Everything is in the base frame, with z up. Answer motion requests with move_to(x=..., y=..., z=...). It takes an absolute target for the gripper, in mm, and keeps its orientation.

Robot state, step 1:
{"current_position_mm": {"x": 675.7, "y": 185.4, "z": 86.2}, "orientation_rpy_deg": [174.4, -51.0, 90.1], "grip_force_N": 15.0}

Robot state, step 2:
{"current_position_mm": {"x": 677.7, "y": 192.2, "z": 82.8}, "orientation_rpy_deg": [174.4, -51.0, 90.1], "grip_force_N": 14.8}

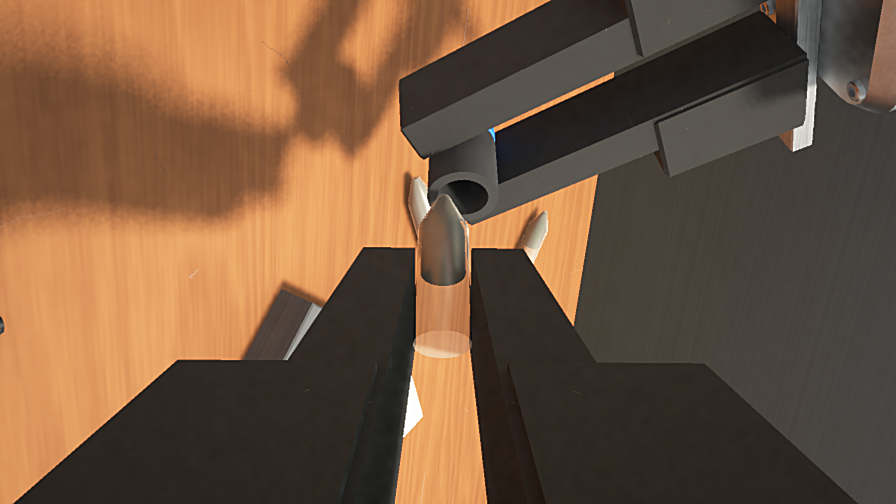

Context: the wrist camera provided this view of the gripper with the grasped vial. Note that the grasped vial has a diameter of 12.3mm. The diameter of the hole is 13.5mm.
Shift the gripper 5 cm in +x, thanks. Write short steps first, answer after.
Now at {"x": 677.7, "y": 192.2, "z": 82.8}
Move by {"x": 50.0, "y": 0.0, "z": 0.0}
x: 677.7 + 50.0 = 727.7
y: 192.2 + 0.0 = 192.2
z: 82.8 + 0.0 = 82.8
=> move_to(x=727.7, y=192.2, z=82.8)
